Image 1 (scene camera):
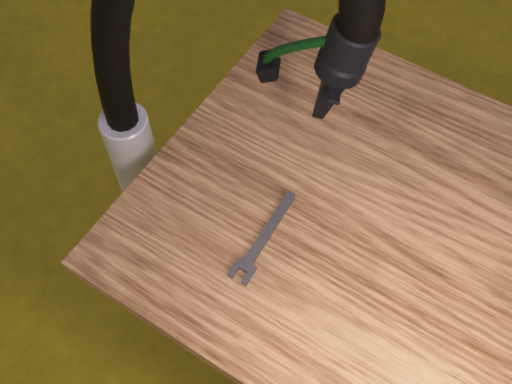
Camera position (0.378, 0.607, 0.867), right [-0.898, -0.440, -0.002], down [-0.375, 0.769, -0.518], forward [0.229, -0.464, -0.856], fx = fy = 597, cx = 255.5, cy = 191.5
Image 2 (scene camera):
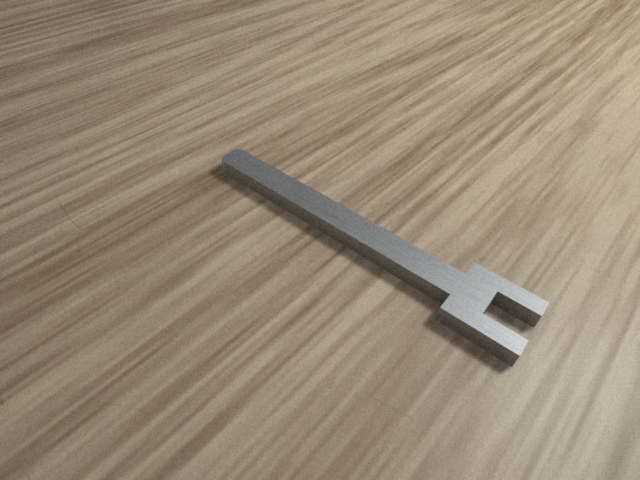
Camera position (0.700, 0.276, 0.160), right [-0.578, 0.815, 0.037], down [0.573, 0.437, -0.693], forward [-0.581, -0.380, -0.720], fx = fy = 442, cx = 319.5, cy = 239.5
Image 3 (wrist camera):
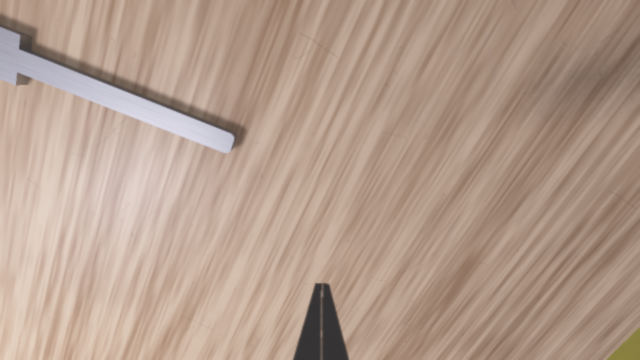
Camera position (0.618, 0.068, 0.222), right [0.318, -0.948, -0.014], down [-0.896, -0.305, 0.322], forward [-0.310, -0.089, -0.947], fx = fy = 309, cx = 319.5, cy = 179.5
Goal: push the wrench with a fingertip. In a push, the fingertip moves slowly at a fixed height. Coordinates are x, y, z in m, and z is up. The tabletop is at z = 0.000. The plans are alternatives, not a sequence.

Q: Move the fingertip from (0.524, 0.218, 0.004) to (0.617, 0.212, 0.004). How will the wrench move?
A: It slides, and turns clockwise by about 35° (seen from above).

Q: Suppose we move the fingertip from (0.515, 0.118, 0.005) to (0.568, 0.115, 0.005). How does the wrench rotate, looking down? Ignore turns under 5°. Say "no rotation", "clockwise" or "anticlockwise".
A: anticlockwise

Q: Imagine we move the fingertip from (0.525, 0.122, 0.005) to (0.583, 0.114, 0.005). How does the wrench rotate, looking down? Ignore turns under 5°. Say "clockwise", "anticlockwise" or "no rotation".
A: anticlockwise

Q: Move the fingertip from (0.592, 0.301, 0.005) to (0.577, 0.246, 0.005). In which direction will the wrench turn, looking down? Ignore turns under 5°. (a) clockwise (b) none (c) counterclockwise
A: b

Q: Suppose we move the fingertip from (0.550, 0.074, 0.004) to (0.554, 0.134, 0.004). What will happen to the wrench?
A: It slides along with almost no turn.

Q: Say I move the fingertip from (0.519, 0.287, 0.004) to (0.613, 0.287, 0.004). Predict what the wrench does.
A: It slides, and turns clockwise by about 30° (seen from above).

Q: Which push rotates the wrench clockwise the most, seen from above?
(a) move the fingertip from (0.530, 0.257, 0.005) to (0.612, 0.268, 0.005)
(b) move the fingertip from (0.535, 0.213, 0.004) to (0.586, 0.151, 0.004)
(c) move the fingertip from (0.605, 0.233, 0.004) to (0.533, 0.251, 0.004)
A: (a)
